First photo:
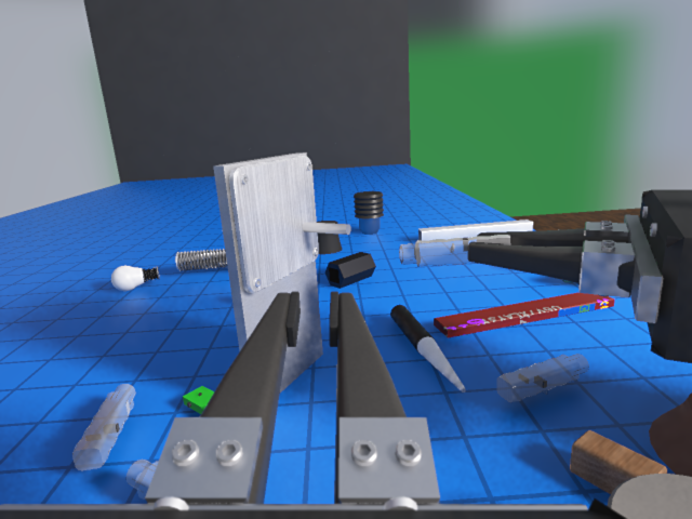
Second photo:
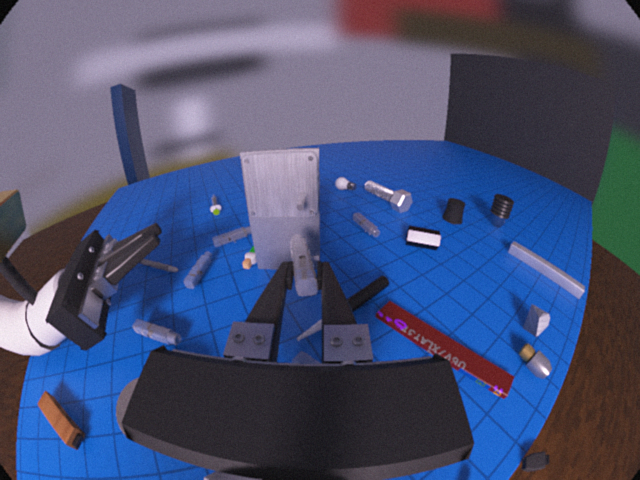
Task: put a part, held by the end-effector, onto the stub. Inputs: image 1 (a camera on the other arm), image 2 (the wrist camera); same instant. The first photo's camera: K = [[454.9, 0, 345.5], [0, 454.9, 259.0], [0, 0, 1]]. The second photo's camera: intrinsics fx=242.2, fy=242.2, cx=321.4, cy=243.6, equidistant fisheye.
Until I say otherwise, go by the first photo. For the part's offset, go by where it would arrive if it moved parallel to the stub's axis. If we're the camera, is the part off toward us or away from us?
away from us
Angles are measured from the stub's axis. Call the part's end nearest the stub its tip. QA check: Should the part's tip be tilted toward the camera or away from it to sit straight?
The tip should be tilted 8° away from the camera.
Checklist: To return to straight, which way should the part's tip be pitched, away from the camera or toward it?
The tip should be pitched 8° away from the camera.
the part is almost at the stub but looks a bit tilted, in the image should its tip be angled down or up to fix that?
its tip should be angled up.
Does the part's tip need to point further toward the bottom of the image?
No
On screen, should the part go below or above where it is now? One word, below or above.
above
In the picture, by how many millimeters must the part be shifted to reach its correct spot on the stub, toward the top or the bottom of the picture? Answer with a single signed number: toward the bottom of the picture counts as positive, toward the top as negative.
-10.8 mm
